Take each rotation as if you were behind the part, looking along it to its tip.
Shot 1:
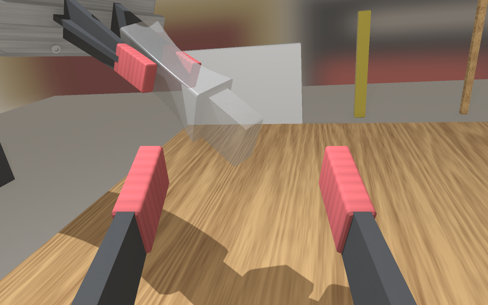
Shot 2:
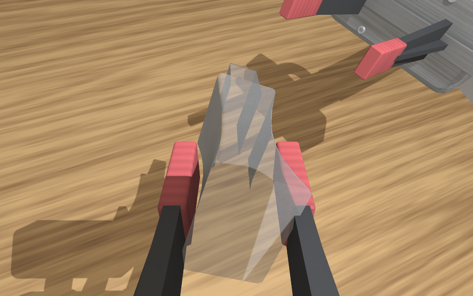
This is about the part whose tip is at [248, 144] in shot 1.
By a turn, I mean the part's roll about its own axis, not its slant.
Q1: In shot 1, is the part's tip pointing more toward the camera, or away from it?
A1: Toward
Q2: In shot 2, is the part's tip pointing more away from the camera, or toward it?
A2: Away
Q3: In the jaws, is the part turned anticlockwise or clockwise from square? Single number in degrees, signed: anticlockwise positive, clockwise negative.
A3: -18.1
